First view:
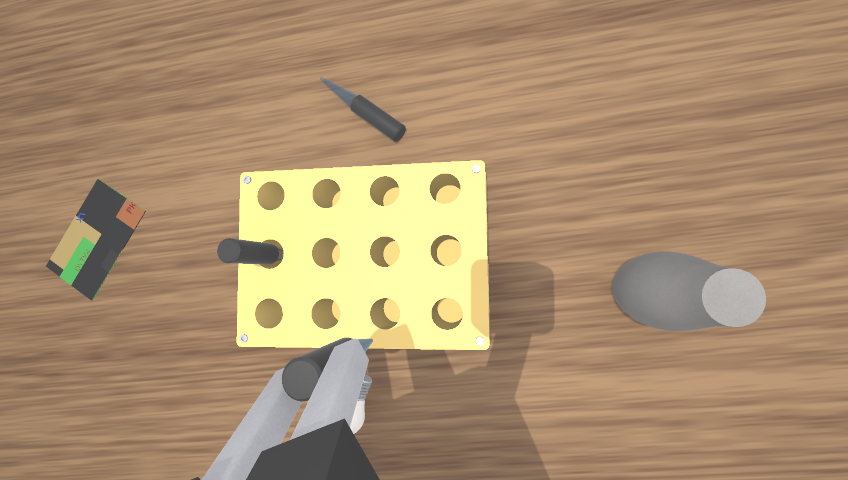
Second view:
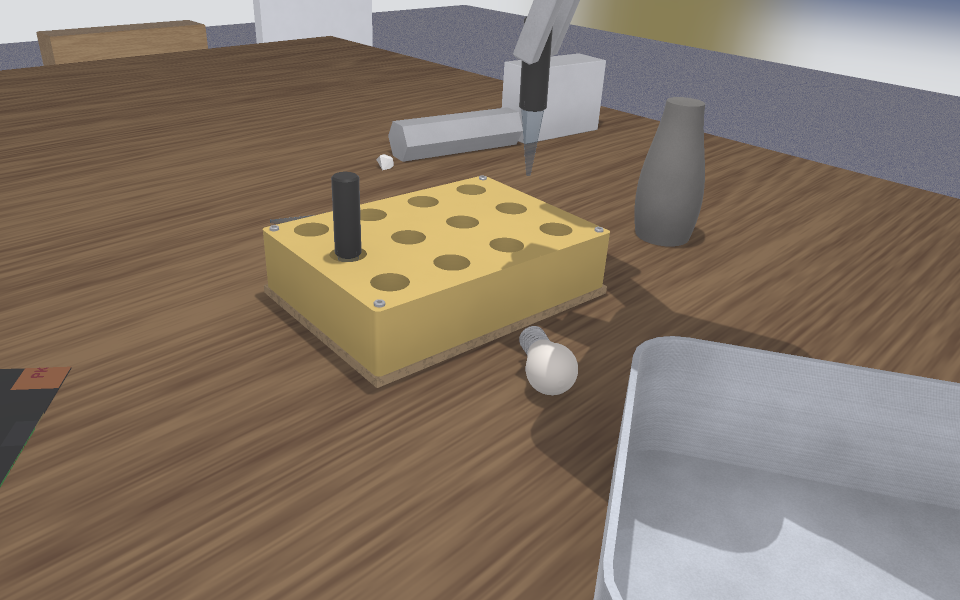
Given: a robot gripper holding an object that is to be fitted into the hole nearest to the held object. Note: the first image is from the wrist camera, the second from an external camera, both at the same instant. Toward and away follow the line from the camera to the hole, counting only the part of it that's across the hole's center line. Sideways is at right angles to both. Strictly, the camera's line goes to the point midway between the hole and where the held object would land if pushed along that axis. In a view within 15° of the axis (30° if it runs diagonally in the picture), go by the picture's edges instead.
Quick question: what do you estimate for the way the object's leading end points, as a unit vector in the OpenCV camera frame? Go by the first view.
[0.14, 0.09, 0.99]
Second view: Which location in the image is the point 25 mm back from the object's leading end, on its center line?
[531, 127]
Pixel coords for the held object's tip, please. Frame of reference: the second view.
[528, 175]
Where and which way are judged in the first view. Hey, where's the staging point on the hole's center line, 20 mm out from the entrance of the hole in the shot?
[376, 317]
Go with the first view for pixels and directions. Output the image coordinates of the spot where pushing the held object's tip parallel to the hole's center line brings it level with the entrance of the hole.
[390, 328]
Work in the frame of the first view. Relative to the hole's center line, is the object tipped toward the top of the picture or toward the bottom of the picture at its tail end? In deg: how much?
Up, 1 degree
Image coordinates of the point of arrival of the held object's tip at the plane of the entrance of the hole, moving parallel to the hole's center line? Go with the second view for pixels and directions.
[522, 249]
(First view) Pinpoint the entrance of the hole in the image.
[385, 313]
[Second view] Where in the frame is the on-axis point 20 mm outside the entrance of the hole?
[509, 211]
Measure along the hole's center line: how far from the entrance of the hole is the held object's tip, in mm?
42.7 mm
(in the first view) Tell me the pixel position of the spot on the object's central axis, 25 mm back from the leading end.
[355, 349]
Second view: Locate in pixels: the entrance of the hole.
[506, 244]
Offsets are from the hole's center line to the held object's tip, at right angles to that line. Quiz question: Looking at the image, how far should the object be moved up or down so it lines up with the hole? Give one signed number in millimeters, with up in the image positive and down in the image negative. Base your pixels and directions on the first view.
+9.6 mm
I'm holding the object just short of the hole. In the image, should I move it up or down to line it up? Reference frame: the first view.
up
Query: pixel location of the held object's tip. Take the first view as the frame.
[370, 340]
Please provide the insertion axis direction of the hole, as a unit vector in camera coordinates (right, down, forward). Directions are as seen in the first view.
[0.14, 0.07, 0.99]
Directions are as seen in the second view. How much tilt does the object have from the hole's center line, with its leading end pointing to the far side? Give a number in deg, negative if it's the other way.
0
